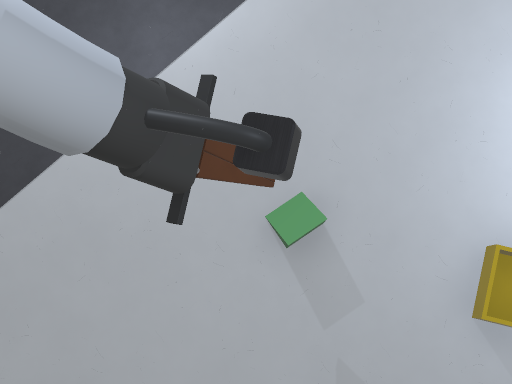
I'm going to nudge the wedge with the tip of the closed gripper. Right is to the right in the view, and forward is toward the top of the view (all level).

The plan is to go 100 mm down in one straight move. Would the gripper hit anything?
Yes.
